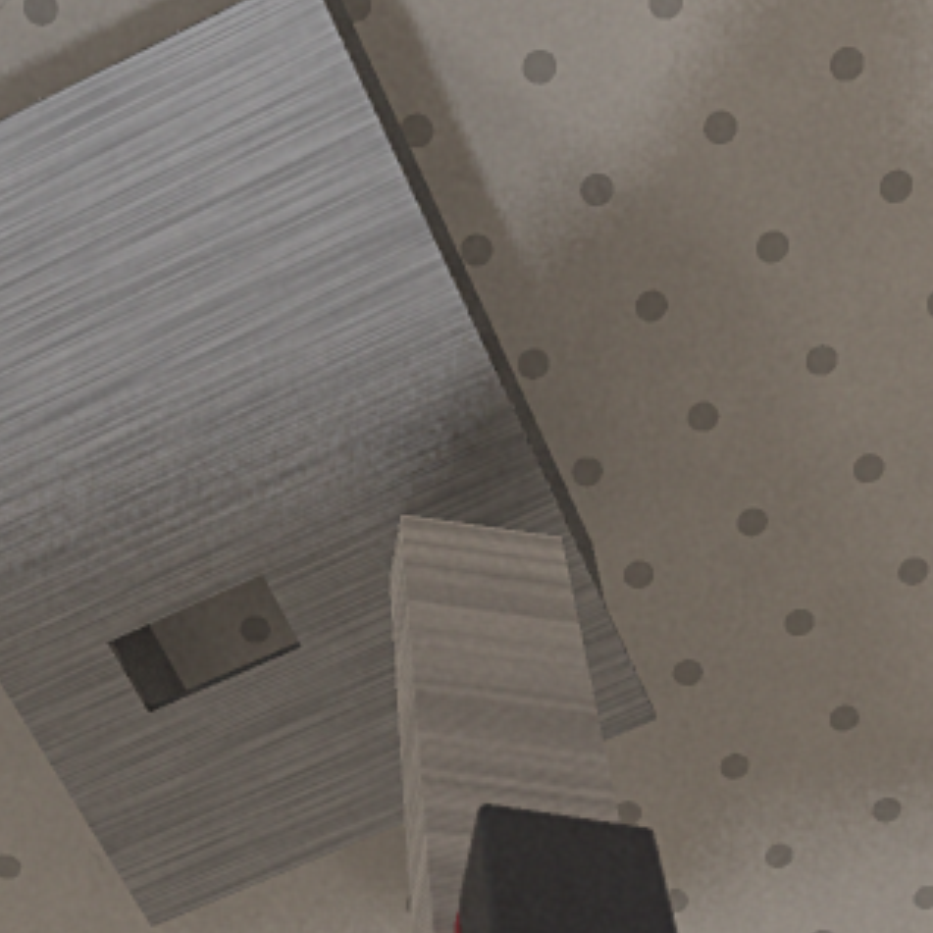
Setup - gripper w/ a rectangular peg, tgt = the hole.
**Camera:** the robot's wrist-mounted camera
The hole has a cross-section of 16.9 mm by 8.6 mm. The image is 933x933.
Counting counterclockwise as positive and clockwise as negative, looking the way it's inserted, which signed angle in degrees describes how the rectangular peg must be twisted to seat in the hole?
35°
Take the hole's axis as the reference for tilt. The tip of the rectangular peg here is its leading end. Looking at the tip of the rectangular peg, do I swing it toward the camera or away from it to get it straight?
Away
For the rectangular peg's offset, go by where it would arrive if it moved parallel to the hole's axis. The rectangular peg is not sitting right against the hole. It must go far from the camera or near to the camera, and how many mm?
Far from the camera, by 14.0 mm.
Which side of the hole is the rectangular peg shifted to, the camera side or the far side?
The camera side, 14.0 mm.
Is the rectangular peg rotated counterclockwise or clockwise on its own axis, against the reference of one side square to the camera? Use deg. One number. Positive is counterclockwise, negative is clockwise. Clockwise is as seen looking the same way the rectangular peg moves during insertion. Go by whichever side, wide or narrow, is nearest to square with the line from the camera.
-17
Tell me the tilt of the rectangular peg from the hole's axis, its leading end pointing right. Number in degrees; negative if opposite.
-1
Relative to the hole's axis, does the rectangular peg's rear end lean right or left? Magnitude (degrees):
1° right
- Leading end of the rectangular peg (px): [475, 557]
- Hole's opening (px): [204, 644]
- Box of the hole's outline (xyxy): [107, 574, 301, 713]
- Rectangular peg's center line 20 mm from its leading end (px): [488, 661]
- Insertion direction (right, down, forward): [-0.02, -0.51, 0.86]
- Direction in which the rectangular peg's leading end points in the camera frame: [-0.04, -0.54, 0.84]
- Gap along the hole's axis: 0.93 cm
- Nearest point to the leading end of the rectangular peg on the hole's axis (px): [199, 687]
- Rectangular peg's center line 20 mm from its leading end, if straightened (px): [485, 653]
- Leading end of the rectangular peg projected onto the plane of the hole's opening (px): [471, 518]
